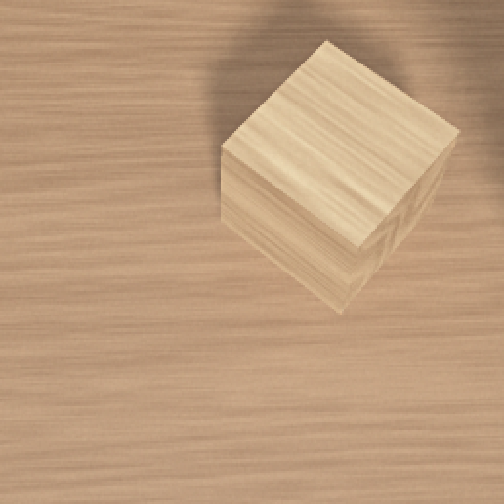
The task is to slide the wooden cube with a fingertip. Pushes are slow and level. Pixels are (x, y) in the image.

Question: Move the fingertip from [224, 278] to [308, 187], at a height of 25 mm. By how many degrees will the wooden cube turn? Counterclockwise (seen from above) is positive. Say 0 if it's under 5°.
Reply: 0
